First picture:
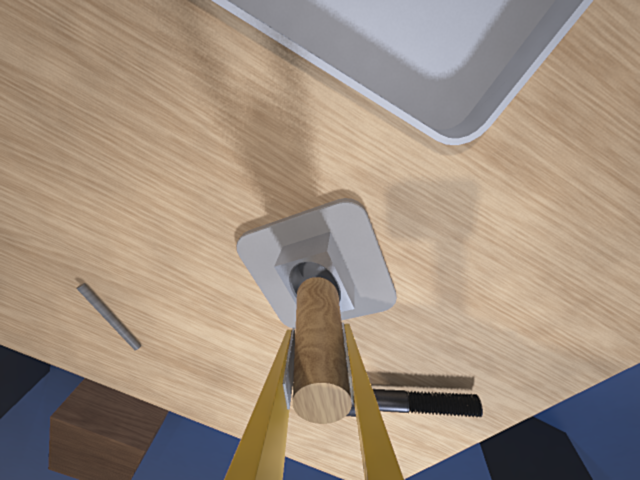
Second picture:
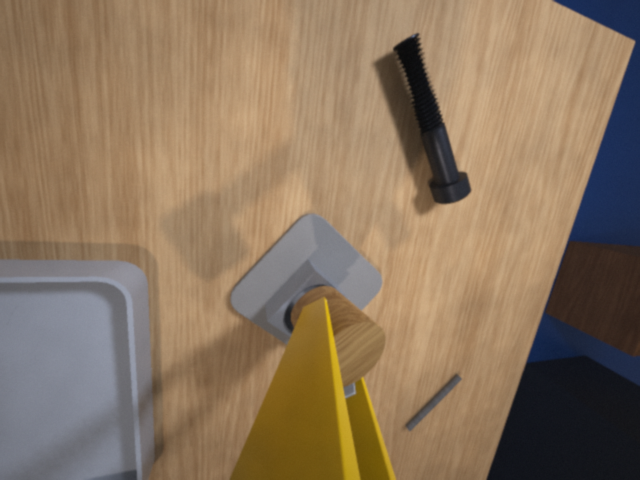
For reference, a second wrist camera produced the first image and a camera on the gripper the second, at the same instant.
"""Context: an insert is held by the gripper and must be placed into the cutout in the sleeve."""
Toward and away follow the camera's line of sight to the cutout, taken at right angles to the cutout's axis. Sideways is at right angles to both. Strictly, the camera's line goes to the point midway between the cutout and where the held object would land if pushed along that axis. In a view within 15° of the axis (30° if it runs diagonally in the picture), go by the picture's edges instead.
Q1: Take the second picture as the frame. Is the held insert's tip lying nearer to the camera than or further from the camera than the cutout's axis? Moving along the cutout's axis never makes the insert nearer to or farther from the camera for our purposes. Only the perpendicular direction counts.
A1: nearer
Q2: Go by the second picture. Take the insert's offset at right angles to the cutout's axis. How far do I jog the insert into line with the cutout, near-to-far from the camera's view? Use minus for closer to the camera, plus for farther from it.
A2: +2 mm
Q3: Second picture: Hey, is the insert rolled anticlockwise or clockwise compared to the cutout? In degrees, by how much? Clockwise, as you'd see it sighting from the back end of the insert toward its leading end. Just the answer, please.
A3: clockwise, 16.8 degrees
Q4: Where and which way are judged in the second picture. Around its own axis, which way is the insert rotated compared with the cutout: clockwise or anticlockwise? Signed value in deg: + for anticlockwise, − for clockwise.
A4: -16.8
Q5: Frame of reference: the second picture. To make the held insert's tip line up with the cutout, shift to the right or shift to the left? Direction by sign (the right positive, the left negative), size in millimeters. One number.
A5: -4
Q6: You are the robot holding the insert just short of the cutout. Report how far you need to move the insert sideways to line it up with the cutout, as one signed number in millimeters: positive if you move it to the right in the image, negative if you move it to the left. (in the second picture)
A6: -4 mm
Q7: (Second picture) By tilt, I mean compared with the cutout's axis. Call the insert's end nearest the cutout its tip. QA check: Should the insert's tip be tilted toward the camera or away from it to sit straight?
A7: The tip should be tilted 8.8° toward the camera.
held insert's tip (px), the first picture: [317, 299]
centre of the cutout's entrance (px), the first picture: [315, 288]
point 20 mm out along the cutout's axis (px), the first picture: [309, 315]
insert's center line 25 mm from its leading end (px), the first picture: [319, 339]
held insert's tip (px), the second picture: [316, 307]
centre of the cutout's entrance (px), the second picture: [309, 309]
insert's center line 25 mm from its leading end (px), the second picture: [329, 324]
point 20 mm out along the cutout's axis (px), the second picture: [317, 329]
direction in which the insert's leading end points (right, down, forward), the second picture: [-0.30, -0.08, 0.95]
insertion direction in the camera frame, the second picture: [-0.29, -0.25, 0.93]
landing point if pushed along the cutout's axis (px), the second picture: [314, 304]
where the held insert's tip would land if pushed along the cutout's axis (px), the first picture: [318, 294]
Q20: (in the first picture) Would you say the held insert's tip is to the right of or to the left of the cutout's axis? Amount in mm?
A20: right, 3 mm
